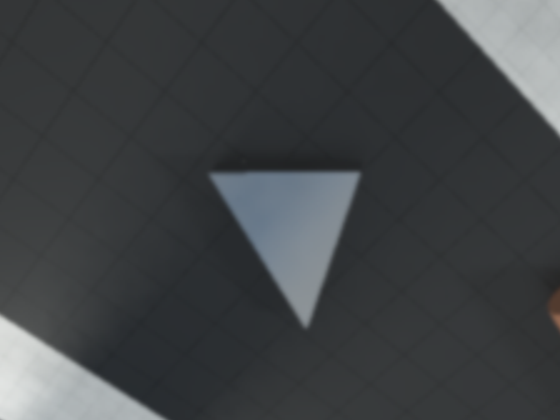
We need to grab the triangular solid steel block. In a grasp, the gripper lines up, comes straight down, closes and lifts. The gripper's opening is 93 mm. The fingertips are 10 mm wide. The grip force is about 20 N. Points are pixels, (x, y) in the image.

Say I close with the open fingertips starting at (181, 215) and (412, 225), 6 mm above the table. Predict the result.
It's held firmly, and lifts cleanly.
